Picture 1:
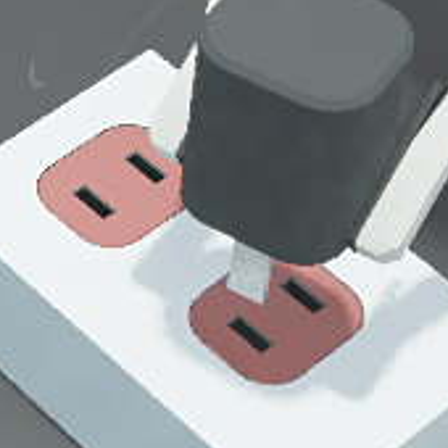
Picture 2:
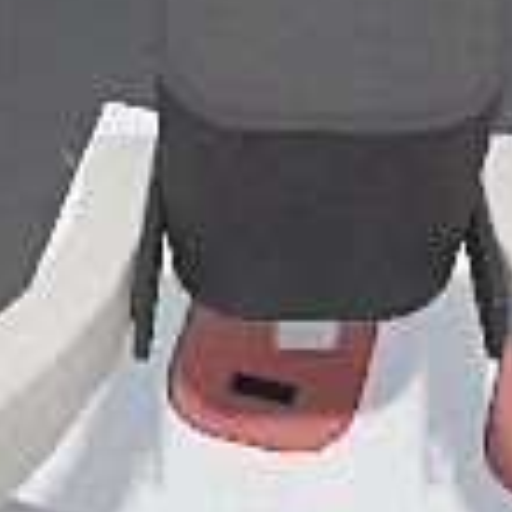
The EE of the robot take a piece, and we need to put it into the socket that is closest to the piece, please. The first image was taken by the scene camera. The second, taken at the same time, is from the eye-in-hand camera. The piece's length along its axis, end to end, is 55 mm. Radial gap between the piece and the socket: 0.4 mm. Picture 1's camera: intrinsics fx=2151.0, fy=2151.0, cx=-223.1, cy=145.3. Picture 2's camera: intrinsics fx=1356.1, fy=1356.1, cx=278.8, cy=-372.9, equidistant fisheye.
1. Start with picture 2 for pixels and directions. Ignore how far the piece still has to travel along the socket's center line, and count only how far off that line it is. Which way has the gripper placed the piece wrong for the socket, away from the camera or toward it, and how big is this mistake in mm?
Away from the camera, 1.1 mm.

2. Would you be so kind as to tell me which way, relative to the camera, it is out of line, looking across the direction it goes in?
Away from the camera

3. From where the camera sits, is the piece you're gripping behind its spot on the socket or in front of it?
Behind

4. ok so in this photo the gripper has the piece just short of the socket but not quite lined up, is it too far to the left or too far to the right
too far to the right

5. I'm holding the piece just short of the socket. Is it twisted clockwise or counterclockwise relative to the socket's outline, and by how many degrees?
Counterclockwise, 14 degrees.

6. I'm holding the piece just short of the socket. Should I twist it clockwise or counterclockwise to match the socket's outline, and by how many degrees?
Clockwise, 14 degrees.

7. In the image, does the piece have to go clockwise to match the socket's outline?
Yes.

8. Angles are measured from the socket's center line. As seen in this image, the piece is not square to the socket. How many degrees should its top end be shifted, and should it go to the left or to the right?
3 degrees, to the left

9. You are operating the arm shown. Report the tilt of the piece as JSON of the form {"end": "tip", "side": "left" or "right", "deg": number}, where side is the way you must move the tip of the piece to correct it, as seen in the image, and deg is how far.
{"end": "tip", "side": "right", "deg": 3}

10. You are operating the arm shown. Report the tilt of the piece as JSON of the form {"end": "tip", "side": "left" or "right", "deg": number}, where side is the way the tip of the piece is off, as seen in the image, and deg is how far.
{"end": "tip", "side": "left", "deg": 3}
